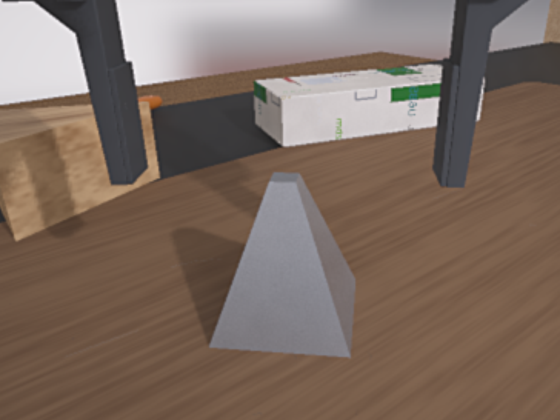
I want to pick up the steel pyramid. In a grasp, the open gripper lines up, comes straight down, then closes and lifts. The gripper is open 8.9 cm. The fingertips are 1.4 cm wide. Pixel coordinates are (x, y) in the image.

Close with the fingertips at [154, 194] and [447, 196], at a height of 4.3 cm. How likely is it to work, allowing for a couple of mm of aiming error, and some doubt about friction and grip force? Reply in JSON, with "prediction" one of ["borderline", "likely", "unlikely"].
{"prediction": "likely"}
